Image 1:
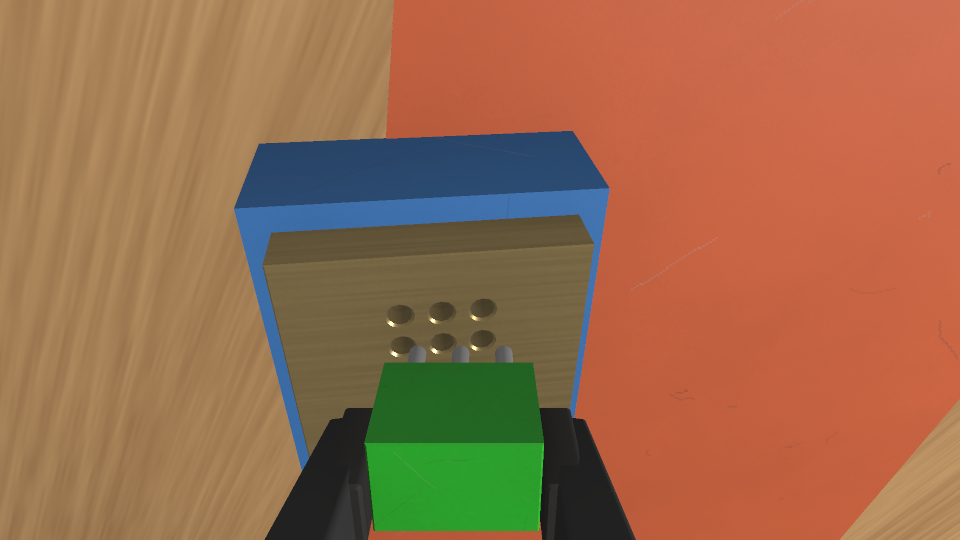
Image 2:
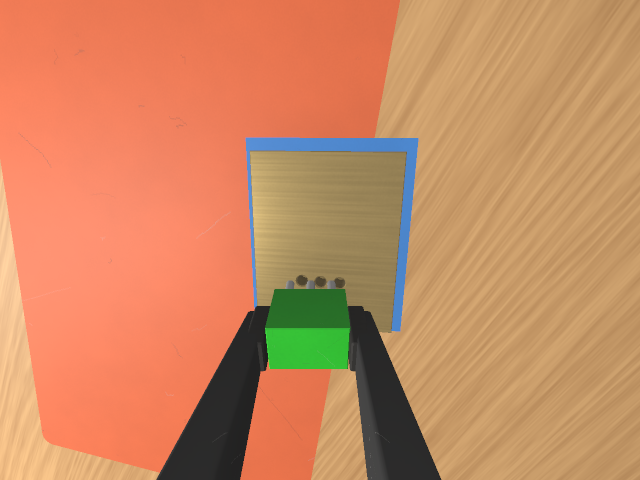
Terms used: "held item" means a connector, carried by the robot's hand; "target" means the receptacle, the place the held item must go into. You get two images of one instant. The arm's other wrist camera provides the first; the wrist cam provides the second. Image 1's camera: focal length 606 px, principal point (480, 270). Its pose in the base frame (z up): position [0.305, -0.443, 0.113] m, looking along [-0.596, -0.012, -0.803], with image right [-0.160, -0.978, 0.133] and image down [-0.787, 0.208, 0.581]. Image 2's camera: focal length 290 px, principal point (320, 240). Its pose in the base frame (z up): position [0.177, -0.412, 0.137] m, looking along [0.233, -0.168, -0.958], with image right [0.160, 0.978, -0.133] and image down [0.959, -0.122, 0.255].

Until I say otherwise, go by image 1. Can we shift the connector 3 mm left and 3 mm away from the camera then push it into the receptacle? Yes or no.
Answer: No. That move goes the wrong way. Tilt the connector's back end 7° right and 11° away from the camera, pivoting on its leading end. Shift the connector 3 mm left and 3 mm towards the camera. Then guide it straight in.
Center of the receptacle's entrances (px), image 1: (442, 328)
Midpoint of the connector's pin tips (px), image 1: (461, 370)
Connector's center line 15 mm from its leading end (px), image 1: (458, 422)
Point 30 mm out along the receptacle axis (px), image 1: (457, 454)
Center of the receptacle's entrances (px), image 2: (320, 290)
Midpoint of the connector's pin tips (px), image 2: (310, 292)
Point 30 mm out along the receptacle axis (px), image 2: (308, 329)
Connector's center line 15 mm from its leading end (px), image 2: (309, 317)
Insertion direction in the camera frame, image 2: [0.13, -0.25, 0.96]
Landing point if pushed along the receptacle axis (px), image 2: (314, 283)
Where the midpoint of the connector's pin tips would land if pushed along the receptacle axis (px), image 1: (456, 339)
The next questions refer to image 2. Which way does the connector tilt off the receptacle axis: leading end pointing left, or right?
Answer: Left
